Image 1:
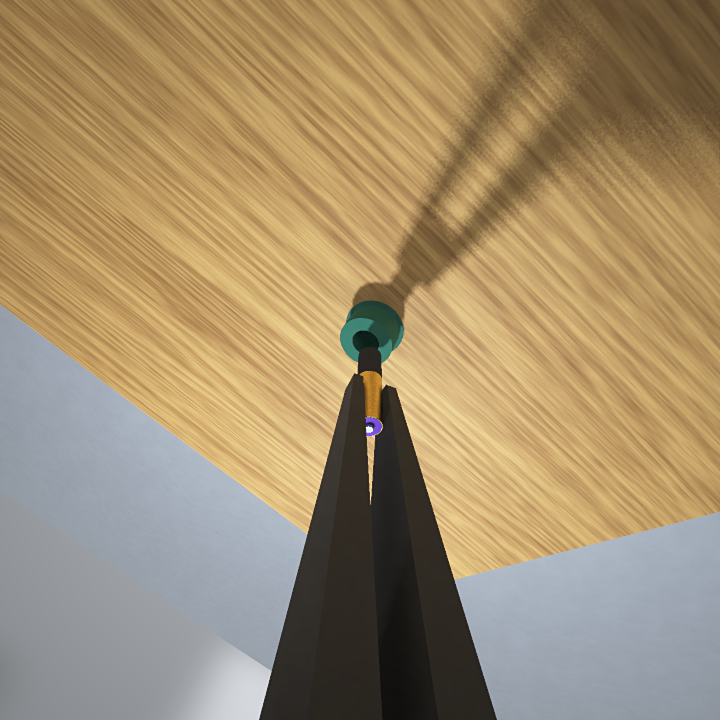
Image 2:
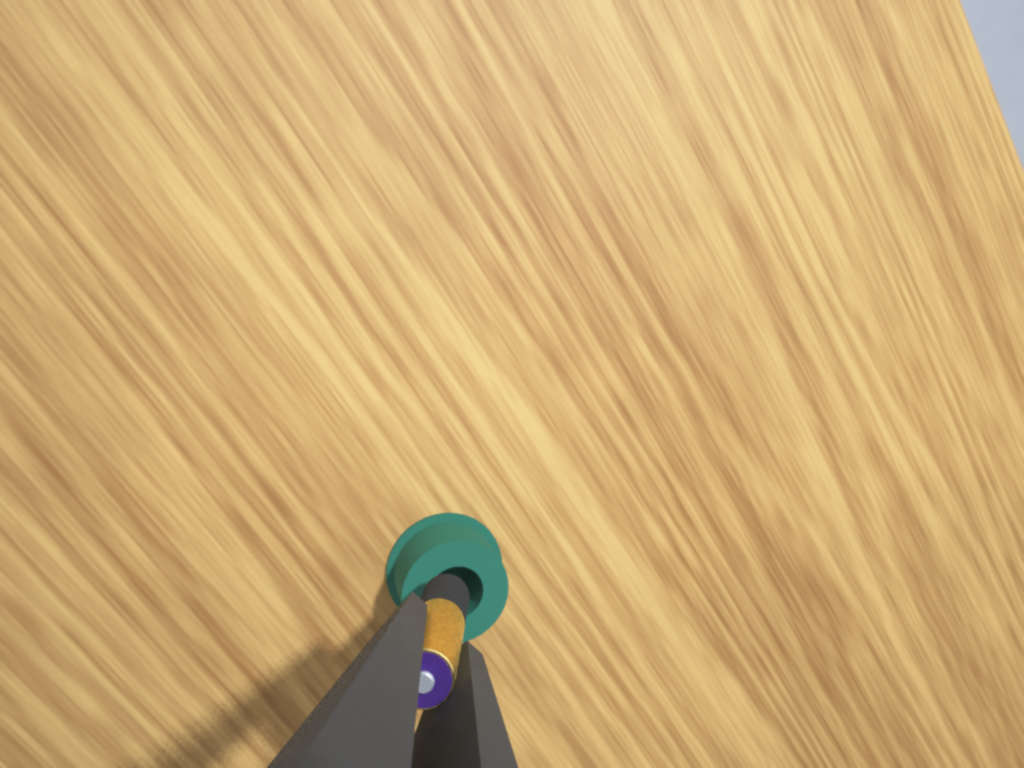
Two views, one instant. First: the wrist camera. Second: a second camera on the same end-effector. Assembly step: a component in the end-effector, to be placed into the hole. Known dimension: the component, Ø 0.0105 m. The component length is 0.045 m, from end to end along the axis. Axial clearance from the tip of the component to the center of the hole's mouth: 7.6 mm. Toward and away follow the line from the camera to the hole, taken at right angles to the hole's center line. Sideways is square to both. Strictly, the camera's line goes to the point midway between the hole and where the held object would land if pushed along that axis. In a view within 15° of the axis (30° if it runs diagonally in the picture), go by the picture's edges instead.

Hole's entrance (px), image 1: (365, 342)
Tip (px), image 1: (369, 355)
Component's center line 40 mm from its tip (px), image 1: (368, 419)
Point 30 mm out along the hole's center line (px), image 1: (342, 379)
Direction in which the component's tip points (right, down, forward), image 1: [0.02, -0.60, 0.80]
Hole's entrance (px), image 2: (456, 593)
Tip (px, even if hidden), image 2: (446, 596)
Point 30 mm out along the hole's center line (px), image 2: (486, 656)
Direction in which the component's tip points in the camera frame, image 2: [0.00, -0.03, 1.00]
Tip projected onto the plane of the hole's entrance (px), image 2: (440, 582)
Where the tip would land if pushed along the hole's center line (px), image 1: (374, 347)
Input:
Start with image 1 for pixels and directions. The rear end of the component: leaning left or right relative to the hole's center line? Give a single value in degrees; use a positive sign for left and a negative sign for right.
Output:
-16
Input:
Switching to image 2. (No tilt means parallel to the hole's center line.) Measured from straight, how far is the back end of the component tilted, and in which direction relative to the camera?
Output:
13°, toward the camera
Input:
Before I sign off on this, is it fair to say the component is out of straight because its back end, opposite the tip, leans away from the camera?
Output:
No
